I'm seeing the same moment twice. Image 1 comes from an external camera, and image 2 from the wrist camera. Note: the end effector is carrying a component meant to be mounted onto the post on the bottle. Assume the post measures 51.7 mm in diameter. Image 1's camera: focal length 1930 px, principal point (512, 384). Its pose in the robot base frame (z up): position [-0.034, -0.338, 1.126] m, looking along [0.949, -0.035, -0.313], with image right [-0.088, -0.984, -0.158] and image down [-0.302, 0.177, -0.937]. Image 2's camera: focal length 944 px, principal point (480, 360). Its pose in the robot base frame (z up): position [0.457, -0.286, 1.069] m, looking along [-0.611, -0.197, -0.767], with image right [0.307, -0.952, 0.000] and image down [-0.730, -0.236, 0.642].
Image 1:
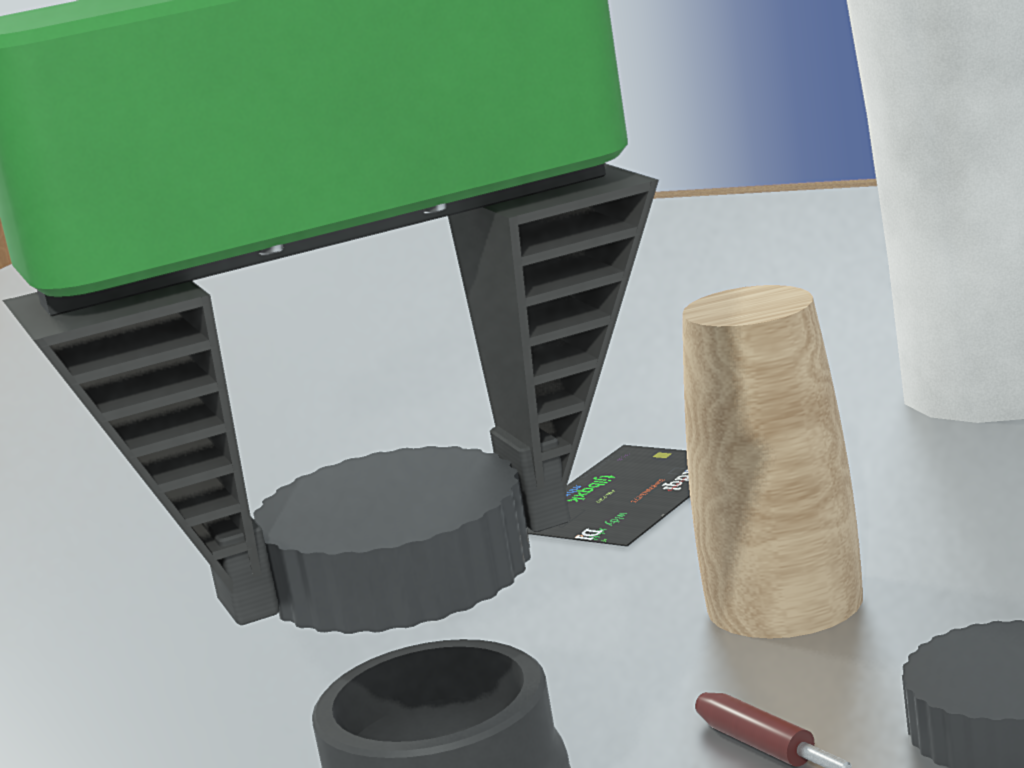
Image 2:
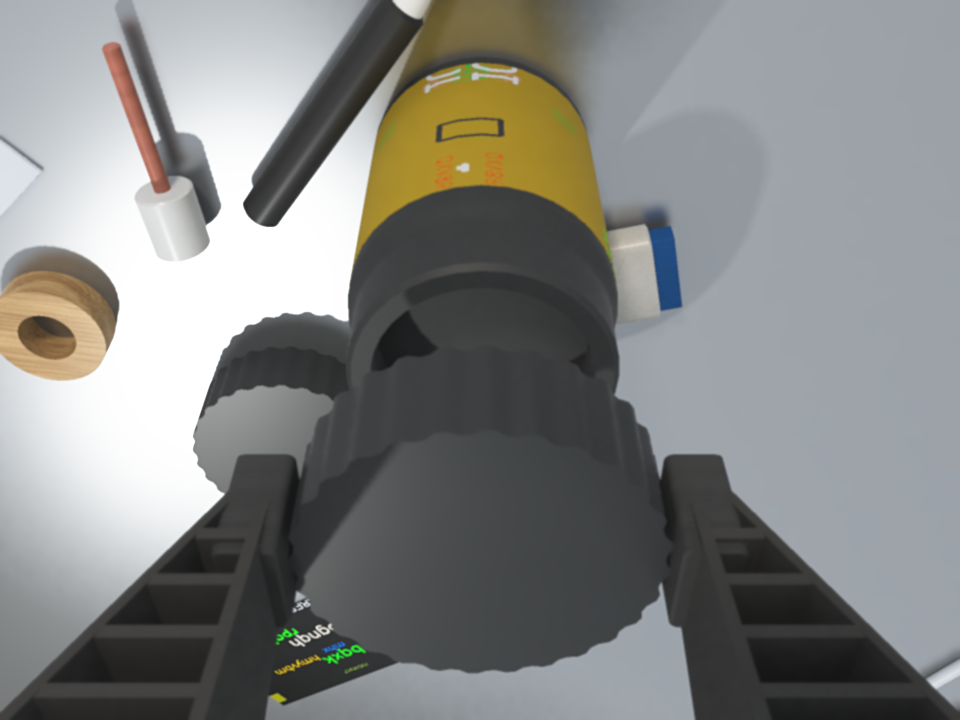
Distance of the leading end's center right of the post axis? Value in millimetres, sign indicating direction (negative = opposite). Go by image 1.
-1

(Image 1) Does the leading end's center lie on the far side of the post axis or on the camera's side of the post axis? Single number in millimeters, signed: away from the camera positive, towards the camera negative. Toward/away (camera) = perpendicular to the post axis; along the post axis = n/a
2

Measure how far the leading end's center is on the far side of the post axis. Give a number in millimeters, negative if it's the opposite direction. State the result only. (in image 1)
2
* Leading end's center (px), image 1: (399, 572)
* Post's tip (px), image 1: (428, 692)
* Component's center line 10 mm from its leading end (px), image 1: (390, 529)
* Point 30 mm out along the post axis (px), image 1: (403, 567)
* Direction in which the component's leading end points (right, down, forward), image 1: [0.16, 0.94, 0.31]
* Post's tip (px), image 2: (482, 379)
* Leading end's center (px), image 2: (480, 480)
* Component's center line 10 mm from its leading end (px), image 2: (480, 528)
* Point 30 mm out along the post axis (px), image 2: (483, 500)
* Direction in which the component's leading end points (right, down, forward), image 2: [0.00, -0.64, 0.77]
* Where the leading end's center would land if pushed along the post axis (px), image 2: (480, 369)
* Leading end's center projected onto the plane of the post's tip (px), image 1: (421, 688)

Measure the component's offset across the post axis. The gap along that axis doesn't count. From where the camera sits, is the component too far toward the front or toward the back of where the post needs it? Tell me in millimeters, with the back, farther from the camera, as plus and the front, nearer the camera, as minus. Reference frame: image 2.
-3 mm

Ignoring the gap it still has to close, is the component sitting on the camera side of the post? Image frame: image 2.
Yes
